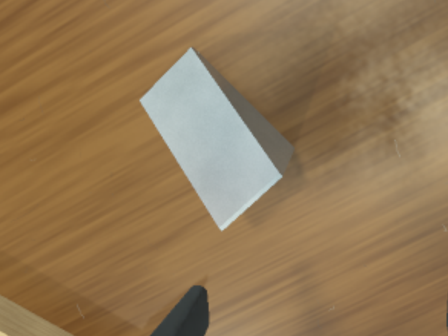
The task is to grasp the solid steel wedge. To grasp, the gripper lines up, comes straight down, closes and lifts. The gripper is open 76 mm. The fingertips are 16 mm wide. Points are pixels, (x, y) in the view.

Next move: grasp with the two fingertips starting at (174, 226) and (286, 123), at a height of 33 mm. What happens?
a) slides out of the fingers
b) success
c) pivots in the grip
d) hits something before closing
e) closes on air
b
